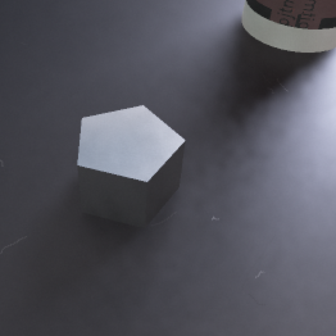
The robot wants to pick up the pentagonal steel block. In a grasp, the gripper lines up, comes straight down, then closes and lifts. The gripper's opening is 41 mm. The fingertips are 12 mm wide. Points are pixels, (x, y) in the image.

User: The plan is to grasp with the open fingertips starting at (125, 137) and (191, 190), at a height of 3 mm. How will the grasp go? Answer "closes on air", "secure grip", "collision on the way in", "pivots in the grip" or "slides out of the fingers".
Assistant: secure grip
